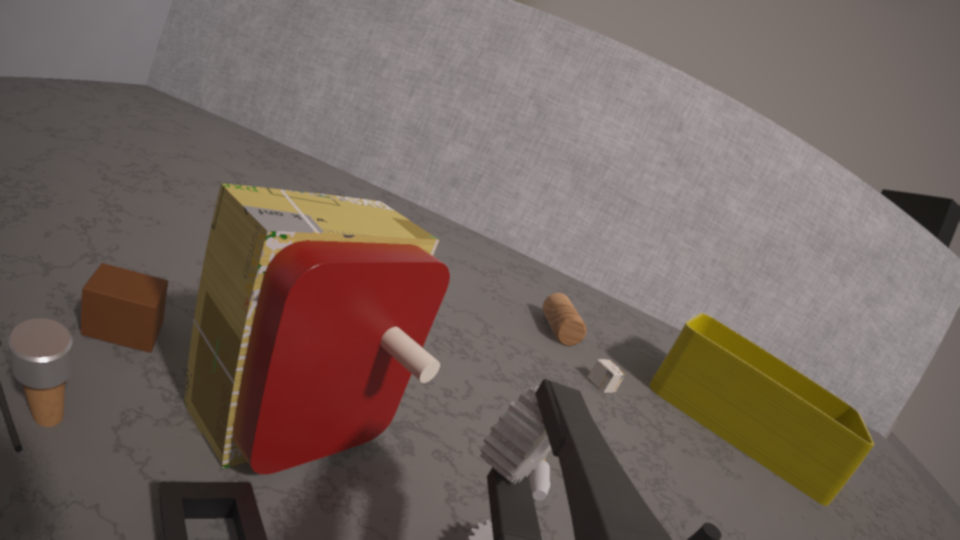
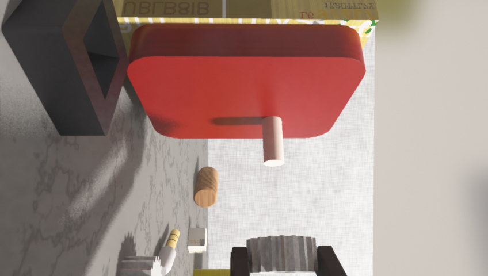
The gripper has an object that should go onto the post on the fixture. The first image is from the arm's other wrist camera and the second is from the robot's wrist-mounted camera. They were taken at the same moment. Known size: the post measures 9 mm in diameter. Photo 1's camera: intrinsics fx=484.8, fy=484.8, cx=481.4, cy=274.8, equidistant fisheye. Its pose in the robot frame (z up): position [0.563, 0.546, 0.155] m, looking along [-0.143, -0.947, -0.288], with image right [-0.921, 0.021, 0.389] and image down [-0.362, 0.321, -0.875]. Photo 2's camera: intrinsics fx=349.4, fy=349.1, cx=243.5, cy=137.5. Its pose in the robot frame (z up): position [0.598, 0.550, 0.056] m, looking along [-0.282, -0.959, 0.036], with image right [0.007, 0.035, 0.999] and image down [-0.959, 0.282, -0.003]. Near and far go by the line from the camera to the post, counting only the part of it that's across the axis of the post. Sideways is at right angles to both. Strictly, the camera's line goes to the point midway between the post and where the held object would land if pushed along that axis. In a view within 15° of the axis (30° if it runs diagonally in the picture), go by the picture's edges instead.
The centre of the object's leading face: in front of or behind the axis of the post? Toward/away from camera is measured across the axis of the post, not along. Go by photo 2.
behind
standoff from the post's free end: 32 mm
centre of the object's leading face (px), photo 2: (280, 239)
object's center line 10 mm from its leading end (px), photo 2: (282, 265)
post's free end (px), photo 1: (430, 371)
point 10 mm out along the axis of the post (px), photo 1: (451, 389)
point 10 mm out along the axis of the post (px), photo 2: (275, 185)
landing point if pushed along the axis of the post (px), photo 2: (276, 166)
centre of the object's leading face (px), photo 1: (511, 423)
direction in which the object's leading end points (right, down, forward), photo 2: [-0.02, -0.92, 0.39]
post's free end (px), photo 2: (273, 163)
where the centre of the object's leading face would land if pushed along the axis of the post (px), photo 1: (440, 365)
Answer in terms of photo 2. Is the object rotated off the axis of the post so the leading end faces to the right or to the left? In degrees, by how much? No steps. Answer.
0°
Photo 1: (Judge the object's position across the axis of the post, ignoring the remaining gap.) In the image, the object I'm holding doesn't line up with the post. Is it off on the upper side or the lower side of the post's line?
upper
